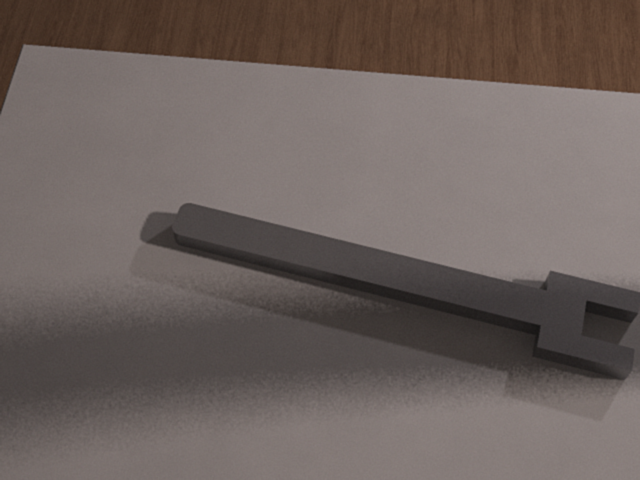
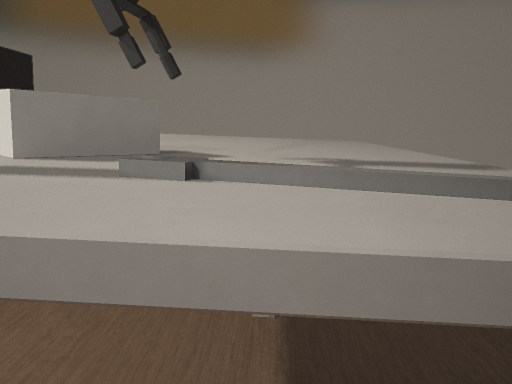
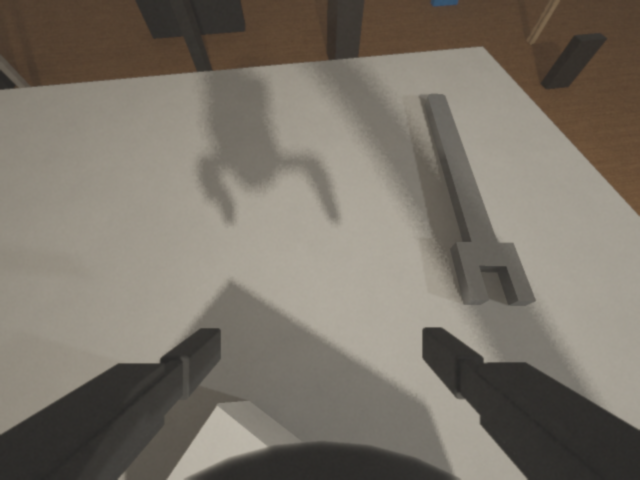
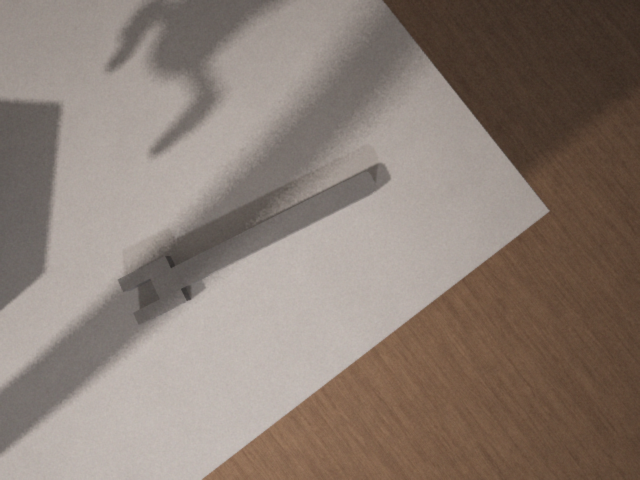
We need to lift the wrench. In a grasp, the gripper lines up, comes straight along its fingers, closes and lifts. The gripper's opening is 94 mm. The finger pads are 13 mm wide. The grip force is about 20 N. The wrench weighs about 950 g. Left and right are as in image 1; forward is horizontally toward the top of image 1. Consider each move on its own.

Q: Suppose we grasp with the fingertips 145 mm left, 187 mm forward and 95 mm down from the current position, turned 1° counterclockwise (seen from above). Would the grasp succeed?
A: Yes

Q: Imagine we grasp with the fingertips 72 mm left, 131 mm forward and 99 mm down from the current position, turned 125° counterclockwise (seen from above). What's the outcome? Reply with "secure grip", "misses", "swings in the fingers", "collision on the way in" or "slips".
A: collision on the way in

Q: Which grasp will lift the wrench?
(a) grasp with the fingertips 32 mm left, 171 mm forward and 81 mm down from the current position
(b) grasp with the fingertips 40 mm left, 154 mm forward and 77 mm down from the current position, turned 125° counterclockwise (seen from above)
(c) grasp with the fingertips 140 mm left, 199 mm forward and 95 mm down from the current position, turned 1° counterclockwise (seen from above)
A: (c)

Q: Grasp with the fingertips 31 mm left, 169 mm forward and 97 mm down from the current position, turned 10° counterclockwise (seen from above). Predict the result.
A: It swings in the fingers, since they grip too far from its center of mass.

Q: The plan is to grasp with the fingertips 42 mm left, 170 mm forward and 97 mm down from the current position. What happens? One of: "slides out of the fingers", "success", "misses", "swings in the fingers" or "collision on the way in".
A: swings in the fingers

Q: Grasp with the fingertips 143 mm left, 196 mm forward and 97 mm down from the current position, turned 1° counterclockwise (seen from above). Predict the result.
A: It's held firmly, and lifts cleanly.

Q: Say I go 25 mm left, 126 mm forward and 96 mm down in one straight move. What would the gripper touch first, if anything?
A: The wrench
